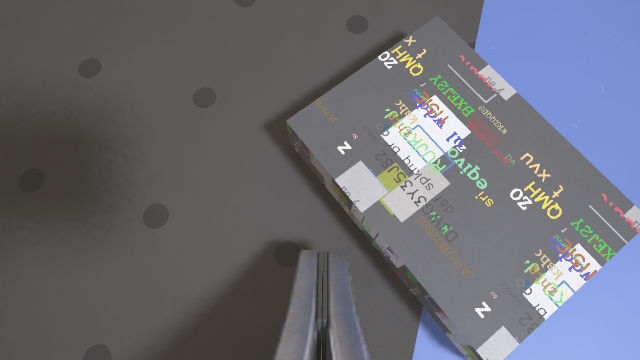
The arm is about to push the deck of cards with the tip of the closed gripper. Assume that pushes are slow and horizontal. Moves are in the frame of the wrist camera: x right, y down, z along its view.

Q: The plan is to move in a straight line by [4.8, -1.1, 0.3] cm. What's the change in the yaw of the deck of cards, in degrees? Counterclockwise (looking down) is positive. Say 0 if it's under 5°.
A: 30

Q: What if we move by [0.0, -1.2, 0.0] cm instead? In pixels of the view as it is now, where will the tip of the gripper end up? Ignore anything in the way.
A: [322, 240]

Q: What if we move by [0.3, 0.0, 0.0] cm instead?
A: [332, 280]

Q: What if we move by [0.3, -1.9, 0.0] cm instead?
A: [332, 217]
